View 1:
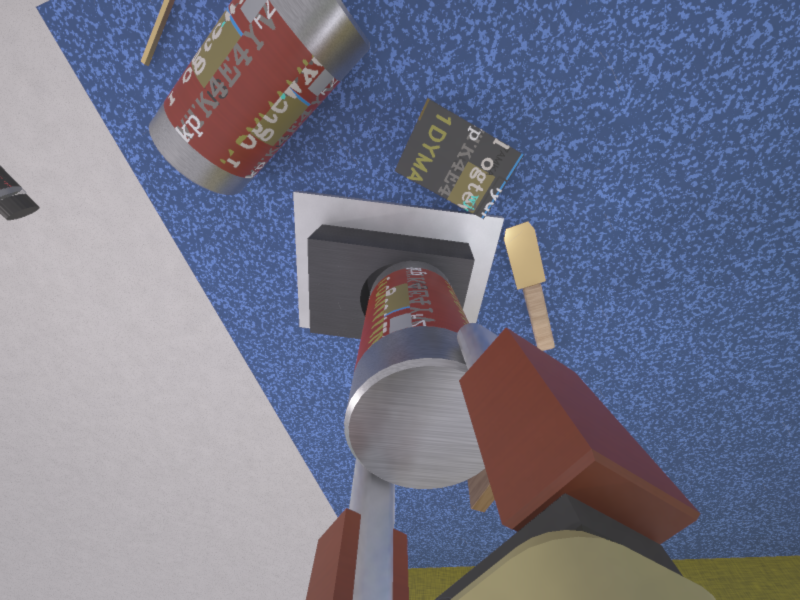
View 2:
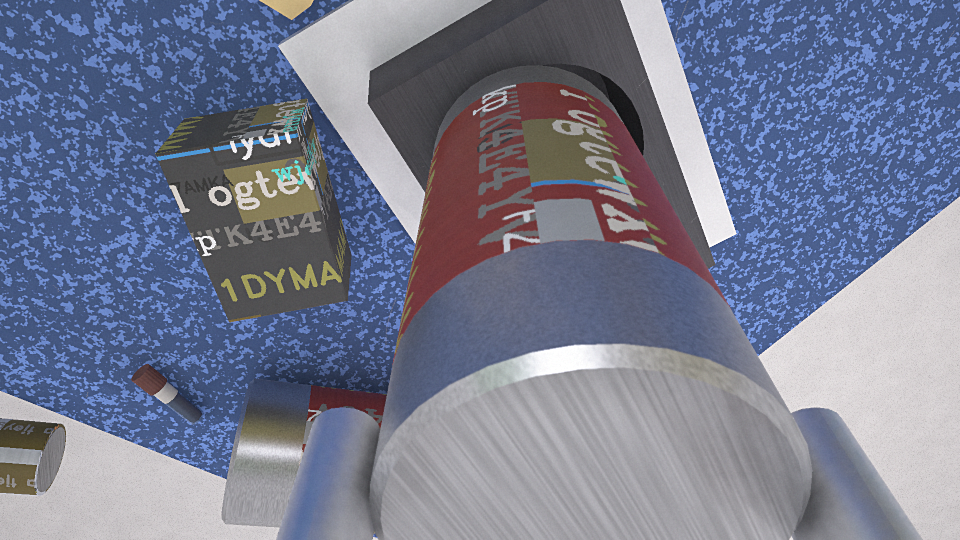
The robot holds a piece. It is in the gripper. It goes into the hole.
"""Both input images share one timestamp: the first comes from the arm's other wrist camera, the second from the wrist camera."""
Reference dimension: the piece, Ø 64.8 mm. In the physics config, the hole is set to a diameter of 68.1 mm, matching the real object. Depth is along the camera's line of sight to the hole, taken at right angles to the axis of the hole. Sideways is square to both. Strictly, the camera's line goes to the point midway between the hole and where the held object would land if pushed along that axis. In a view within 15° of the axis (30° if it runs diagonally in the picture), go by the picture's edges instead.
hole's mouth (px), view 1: [402, 302]
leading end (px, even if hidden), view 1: [411, 300]
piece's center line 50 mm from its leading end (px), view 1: [414, 329]
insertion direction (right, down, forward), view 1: [0.08, -0.49, 0.87]
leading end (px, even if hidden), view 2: [529, 161]
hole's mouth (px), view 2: [550, 162]
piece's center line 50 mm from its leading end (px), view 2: [541, 232]
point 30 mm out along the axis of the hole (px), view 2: [572, 199]
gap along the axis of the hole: 6.1 mm
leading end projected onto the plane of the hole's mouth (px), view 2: [526, 154]
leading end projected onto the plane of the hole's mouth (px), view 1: [411, 297]
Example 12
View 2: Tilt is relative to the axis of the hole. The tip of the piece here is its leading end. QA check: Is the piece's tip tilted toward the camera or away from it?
The tip is tilted 4° away from the camera.
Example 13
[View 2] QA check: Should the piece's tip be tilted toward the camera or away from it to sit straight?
The tip should be tilted 4° toward the camera.
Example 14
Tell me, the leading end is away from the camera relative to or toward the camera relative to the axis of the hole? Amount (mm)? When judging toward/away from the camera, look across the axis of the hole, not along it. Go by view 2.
toward, 7.3 mm
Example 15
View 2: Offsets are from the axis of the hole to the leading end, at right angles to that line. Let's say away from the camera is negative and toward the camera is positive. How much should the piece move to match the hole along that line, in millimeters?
-7.3 mm
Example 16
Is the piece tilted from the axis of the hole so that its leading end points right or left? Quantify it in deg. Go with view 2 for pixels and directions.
right, 7°
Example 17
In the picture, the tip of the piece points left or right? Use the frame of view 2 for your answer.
right
